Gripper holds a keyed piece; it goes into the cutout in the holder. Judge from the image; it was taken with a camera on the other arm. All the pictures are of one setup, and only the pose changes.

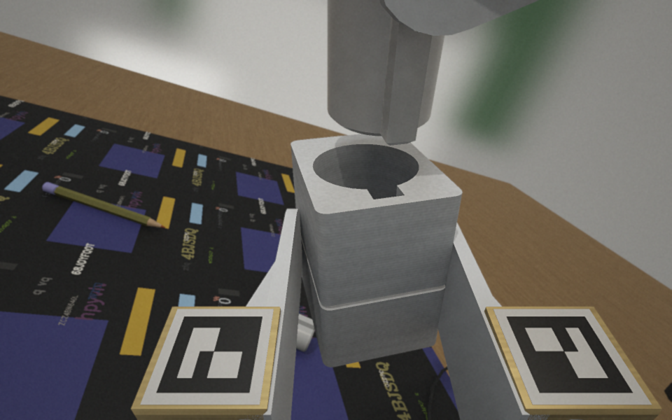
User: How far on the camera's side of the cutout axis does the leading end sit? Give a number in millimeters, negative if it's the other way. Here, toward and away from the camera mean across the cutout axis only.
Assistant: -8
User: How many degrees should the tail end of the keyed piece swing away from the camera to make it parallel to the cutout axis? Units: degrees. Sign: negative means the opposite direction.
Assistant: +7
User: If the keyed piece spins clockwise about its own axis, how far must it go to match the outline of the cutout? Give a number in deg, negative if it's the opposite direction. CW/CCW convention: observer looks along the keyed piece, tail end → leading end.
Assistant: -2
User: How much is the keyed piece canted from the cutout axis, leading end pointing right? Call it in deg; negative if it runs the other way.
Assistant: -2
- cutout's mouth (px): [365, 164]
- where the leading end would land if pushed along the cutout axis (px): [376, 149]

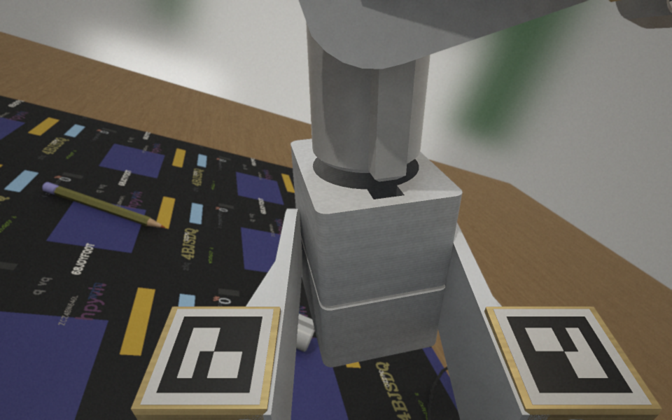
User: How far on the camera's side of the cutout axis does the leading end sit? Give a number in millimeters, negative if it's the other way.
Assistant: 0
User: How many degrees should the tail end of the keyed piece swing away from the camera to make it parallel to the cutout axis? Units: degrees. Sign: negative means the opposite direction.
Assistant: 0
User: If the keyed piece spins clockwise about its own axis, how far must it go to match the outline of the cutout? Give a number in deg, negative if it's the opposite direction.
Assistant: 0
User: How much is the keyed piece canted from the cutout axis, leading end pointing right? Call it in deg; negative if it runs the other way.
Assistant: 0
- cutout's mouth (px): [365, 164]
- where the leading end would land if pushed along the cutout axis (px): [365, 164]

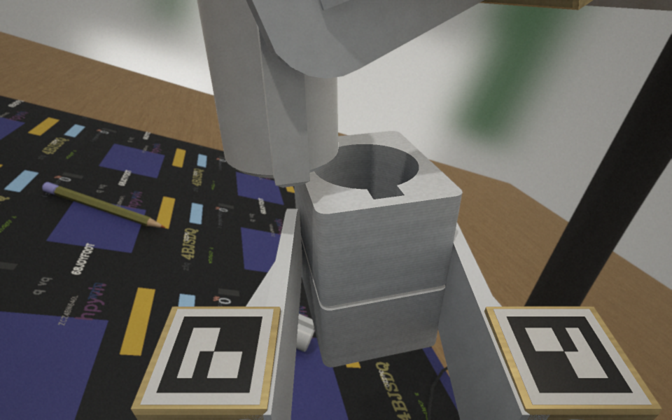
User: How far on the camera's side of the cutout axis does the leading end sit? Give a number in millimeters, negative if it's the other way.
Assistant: +3
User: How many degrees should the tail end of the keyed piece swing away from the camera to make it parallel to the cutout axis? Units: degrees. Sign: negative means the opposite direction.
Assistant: 0
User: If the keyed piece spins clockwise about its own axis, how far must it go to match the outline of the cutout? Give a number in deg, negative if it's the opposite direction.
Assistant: 0
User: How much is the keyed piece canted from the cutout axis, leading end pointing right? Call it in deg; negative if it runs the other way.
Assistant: 0
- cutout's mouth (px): [365, 164]
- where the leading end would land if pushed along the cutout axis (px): [284, 174]

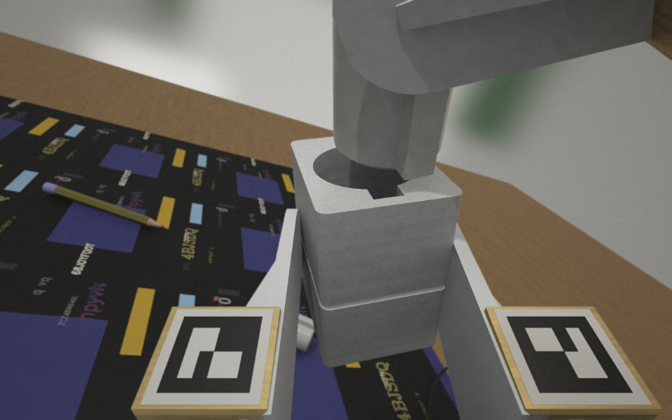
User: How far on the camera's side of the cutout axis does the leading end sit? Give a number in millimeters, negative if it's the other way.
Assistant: -1
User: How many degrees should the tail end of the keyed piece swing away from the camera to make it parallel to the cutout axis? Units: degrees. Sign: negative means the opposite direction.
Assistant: +9
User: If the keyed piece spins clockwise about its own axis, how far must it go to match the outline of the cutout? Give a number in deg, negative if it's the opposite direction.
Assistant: +4
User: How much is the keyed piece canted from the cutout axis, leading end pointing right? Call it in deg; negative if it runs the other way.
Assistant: -2
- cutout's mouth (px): [365, 164]
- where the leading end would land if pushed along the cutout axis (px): [385, 161]

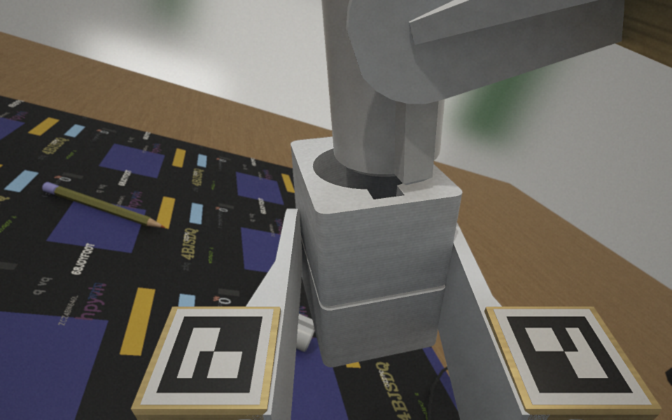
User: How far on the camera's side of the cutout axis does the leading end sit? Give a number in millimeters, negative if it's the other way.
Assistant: -2
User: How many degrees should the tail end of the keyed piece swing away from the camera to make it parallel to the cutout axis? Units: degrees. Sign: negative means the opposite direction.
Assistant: +3
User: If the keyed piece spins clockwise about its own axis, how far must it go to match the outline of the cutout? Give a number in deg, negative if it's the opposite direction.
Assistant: +4
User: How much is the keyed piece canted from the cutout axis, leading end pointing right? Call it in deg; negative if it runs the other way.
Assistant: +3
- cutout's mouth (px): [365, 164]
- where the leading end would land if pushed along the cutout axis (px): [385, 161]

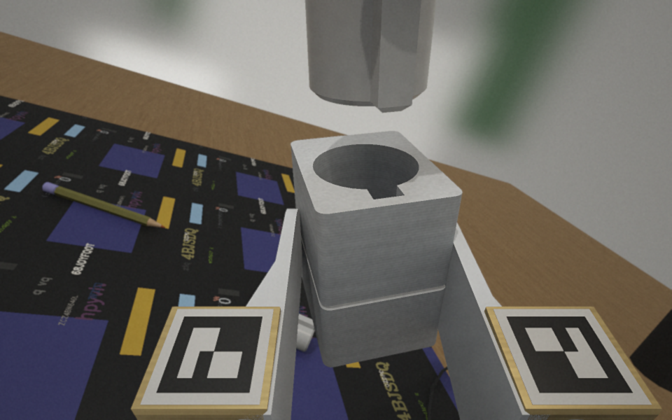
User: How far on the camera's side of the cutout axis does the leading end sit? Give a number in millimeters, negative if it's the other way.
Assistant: 0
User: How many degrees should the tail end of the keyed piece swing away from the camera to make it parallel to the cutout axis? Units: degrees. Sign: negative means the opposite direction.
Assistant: 0
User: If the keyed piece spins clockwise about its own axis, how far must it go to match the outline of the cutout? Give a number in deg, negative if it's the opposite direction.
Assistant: 0
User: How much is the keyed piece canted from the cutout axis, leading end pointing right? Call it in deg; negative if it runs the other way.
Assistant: 0
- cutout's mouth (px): [365, 164]
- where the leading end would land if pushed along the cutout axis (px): [365, 164]

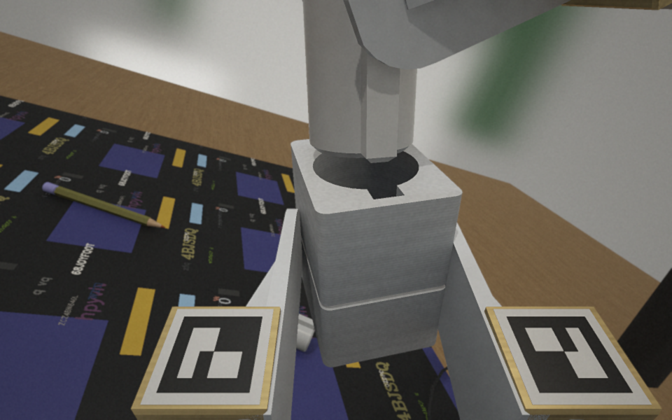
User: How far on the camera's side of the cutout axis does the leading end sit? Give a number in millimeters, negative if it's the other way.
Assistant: -4
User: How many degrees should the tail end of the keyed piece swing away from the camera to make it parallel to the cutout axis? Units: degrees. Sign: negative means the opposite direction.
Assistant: -9
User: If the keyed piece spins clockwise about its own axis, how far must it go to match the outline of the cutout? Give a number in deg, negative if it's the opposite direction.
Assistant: -2
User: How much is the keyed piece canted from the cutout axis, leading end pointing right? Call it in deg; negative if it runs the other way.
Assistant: +1
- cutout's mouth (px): [365, 164]
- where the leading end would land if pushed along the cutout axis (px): [360, 156]

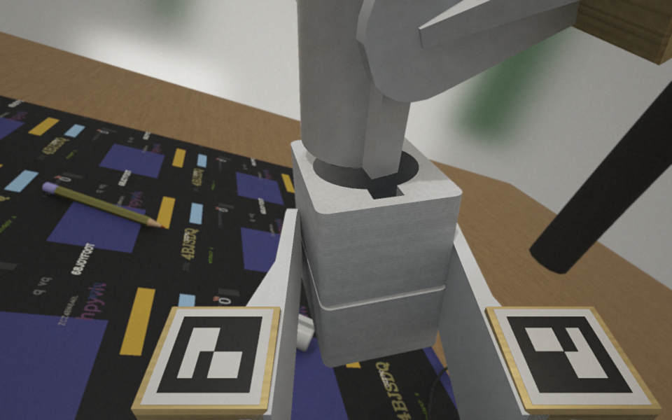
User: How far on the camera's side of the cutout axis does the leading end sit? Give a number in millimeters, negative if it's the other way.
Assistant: -5
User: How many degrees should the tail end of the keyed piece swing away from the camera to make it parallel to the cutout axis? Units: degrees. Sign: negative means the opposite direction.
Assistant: +13
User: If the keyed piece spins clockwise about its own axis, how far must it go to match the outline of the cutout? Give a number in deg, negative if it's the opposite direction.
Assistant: +11
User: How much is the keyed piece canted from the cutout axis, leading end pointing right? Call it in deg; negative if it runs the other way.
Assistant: -4
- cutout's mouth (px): [365, 164]
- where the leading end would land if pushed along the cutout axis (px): [351, 154]
